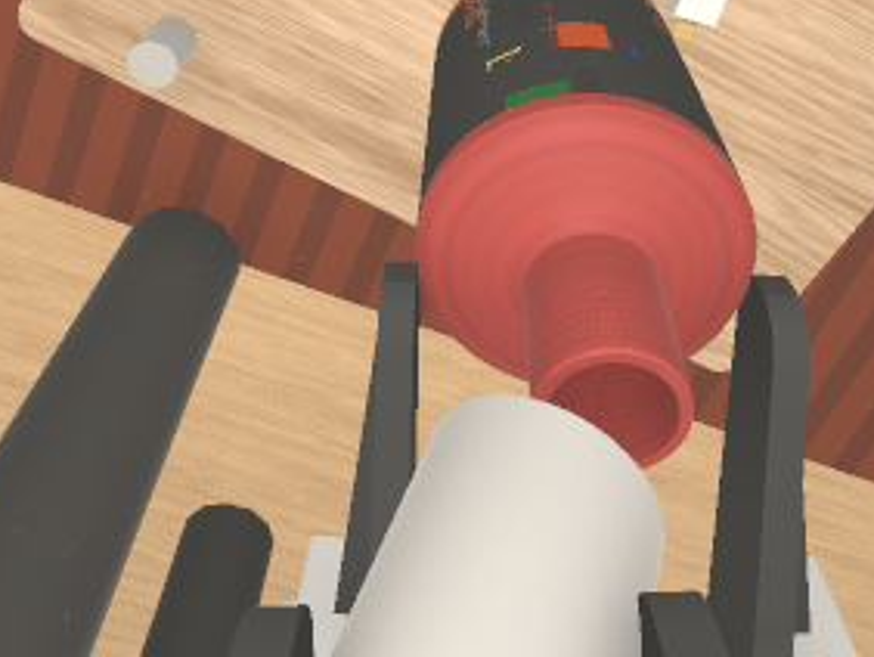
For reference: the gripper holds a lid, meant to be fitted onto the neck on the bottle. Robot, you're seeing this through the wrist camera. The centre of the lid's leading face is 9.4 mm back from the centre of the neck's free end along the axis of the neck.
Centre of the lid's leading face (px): (542, 491)
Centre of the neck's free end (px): (612, 415)
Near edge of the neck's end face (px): (606, 351)
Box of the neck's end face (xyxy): [531, 351, 695, 476]
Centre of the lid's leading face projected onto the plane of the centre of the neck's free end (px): (537, 414)
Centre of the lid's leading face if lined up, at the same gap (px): (626, 492)
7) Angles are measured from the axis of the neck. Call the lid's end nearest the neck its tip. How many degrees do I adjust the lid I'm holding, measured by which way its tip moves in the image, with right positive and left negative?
-20°
